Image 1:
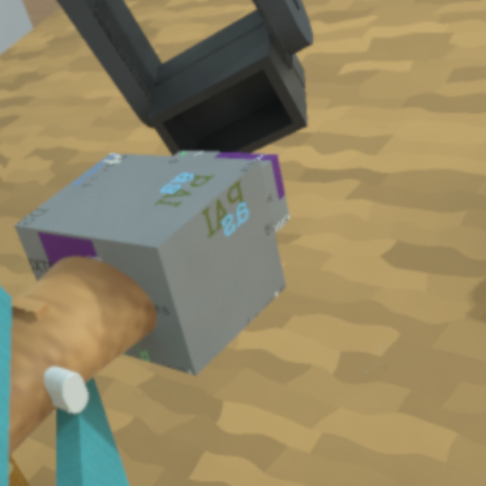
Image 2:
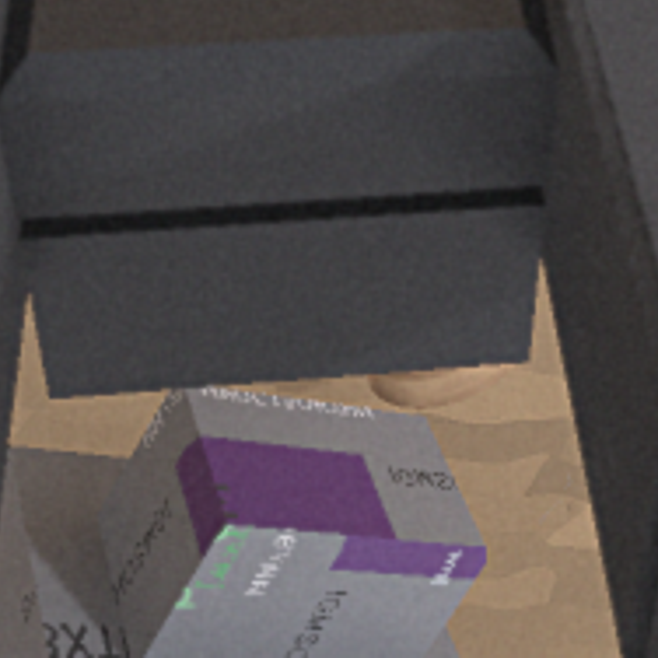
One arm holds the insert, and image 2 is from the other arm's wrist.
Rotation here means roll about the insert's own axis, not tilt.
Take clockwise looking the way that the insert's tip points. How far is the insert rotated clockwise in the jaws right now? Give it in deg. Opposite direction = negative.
+6
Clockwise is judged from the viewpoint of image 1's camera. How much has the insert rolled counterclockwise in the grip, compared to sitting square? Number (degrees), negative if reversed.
-6
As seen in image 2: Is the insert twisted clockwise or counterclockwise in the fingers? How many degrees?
6 degrees counterclockwise
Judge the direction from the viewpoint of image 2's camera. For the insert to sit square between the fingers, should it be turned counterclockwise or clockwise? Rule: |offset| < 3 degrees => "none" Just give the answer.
Clockwise
